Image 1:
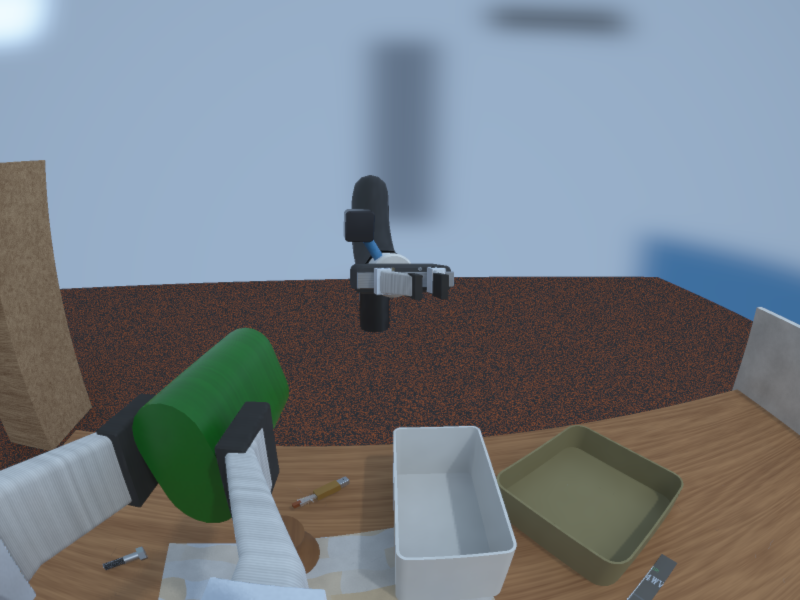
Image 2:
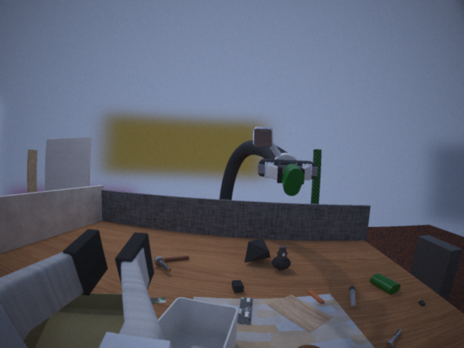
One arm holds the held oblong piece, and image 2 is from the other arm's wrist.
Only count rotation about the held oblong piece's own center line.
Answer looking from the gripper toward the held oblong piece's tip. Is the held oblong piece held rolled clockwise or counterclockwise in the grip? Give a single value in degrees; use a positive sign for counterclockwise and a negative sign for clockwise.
18

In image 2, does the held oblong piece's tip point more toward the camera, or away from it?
Toward
